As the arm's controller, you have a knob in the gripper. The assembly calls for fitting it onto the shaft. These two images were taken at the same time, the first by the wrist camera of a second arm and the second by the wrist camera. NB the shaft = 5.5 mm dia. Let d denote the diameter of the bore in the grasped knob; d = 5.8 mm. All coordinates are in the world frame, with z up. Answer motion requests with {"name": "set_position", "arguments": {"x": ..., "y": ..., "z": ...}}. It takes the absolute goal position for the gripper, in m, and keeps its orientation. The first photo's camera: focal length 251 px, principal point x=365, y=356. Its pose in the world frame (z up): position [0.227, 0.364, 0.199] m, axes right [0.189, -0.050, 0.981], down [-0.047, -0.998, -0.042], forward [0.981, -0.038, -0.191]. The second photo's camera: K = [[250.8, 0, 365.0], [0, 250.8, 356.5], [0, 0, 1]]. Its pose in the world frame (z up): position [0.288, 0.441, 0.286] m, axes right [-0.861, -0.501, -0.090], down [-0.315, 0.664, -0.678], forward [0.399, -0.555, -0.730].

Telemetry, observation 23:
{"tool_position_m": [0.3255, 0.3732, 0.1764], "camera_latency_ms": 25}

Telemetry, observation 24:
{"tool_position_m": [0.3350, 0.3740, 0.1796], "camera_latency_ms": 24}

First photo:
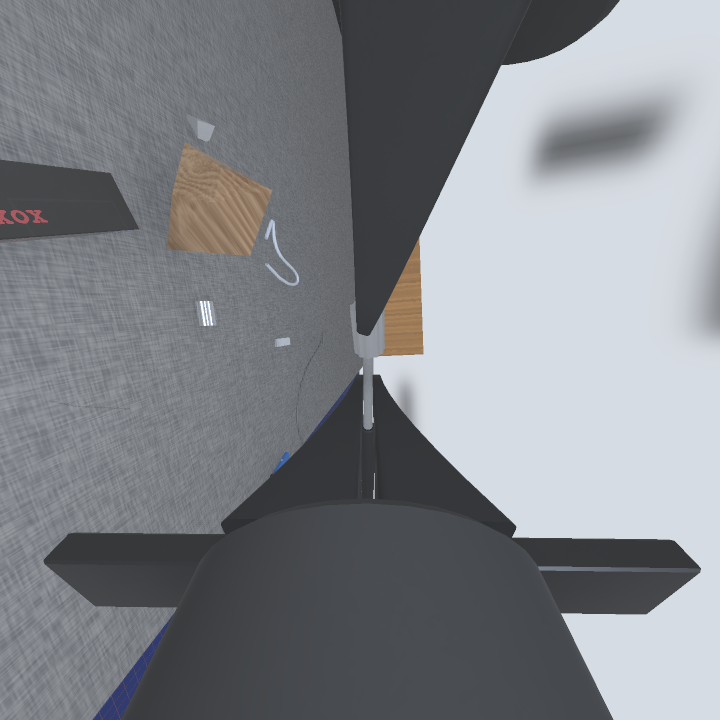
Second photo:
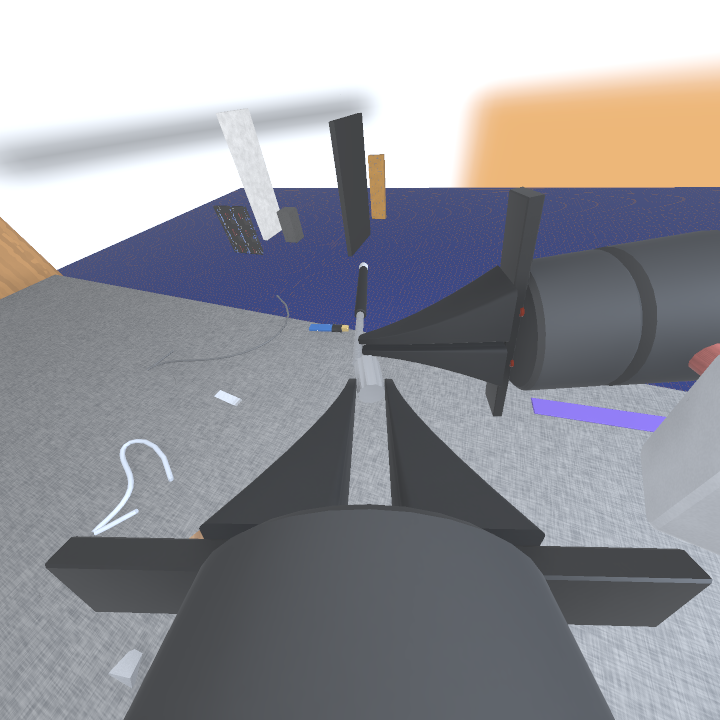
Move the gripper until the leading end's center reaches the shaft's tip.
{"name": "set_position", "arguments": {"x": 0.3413, "y": 0.3748, "z": 0.1780}}
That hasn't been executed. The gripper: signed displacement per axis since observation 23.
[0.0095, 0.0008, 0.0032]
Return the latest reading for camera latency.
24 ms
